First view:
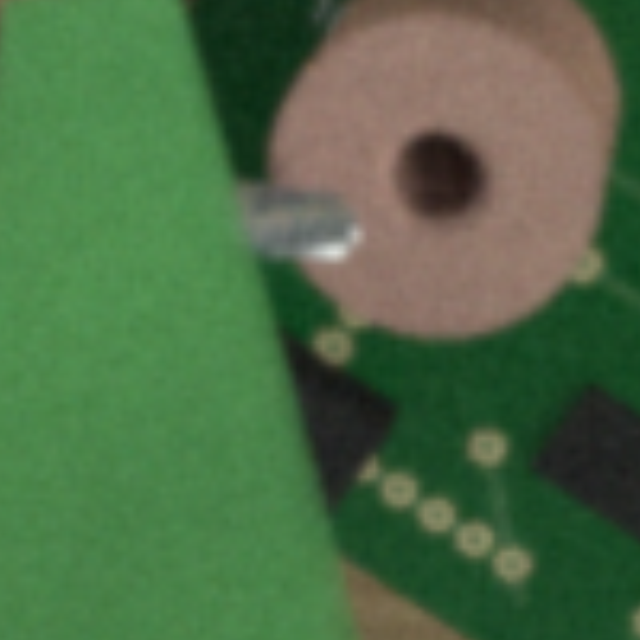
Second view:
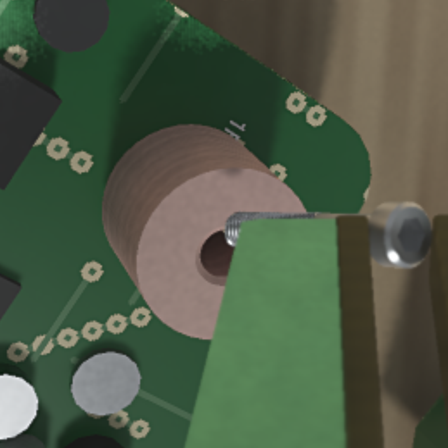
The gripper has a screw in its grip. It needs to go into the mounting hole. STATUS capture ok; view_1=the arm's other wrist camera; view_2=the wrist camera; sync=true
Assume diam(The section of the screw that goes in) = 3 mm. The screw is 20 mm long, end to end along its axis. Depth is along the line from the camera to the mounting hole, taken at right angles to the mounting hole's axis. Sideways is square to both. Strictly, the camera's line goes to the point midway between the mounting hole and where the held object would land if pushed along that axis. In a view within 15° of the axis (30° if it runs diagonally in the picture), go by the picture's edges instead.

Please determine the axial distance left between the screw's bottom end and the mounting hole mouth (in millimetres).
5 mm
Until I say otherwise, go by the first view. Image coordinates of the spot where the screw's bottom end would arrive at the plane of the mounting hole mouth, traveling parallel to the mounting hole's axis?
x=347, y=192
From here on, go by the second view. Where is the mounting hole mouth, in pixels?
x=226, y=255
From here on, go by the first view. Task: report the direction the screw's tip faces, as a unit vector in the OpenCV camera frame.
[0.58, 0.05, 0.81]
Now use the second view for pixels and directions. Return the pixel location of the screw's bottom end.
x=237, y=229
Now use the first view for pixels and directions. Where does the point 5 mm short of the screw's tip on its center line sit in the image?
x=279, y=221
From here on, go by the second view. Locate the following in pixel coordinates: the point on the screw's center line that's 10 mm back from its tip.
x=318, y=232
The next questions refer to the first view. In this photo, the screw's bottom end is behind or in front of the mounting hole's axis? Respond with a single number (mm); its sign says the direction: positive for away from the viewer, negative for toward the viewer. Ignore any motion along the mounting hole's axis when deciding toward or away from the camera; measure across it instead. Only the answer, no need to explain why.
+2
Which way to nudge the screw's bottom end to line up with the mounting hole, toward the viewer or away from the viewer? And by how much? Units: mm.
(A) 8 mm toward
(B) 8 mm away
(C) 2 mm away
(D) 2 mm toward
D
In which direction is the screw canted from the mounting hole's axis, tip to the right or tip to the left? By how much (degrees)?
right, 24 degrees
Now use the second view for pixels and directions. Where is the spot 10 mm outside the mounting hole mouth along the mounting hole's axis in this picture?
x=264, y=300
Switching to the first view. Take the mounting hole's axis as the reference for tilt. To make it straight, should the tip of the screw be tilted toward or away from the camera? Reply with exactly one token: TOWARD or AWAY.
TOWARD
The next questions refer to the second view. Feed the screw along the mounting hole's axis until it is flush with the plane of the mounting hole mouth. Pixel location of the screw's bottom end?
x=220, y=210
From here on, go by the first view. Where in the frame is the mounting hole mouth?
x=434, y=180
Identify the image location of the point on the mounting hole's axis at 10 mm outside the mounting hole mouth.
x=404, y=250
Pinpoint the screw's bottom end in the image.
x=329, y=225
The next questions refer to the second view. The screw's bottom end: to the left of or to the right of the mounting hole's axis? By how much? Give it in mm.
0 mm
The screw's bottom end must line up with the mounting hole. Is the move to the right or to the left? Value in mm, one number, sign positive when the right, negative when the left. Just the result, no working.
0
